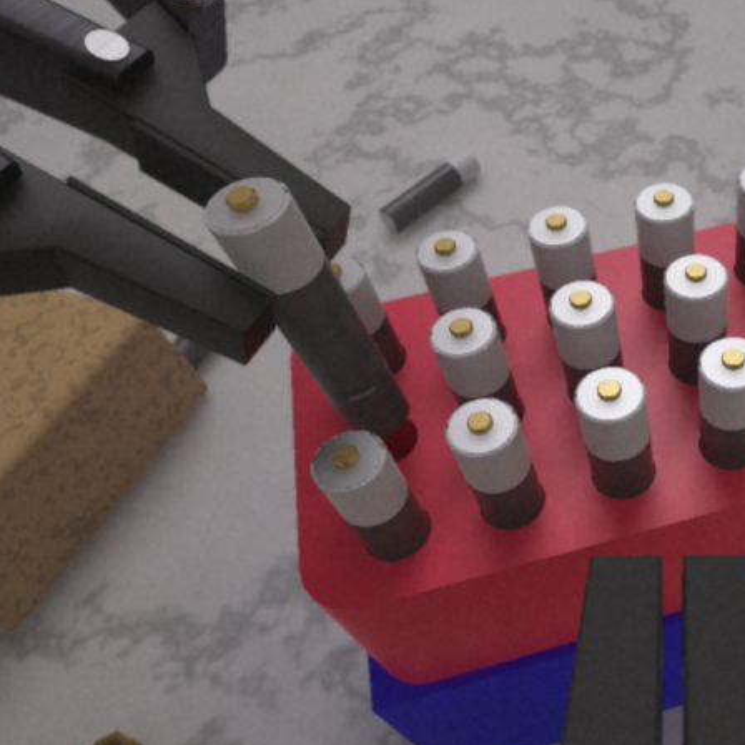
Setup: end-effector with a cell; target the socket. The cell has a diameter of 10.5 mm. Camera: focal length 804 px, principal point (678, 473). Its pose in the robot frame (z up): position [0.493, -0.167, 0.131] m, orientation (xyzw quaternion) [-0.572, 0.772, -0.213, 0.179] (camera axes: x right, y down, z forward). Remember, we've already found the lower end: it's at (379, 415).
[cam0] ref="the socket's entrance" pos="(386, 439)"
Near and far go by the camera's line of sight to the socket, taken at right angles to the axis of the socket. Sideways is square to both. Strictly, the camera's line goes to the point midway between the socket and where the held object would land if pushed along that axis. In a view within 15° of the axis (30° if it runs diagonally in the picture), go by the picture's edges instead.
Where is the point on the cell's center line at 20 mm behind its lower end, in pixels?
(328, 335)

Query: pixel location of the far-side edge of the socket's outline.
(374, 419)

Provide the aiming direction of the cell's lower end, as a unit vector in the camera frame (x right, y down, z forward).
[0.05, 0.52, 0.85]

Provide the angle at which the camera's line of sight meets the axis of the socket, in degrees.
40.4

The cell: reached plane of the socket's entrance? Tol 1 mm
No

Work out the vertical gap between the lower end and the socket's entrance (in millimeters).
7.2

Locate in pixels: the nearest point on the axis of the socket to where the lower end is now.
(372, 415)

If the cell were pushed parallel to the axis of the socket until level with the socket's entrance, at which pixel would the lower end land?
(393, 439)

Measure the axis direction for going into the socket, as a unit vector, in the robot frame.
[0.00, 0.00, -1.00]

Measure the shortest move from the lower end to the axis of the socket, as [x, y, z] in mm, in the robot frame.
[0.3, 1.2, 0.0]

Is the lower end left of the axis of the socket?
No

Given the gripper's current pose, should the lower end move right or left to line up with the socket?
Left

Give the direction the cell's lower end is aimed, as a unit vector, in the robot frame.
[0.01, -0.02, -1.00]

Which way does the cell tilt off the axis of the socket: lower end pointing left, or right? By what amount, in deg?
1.3° right

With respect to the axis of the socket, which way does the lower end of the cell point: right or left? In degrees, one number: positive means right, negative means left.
1.3
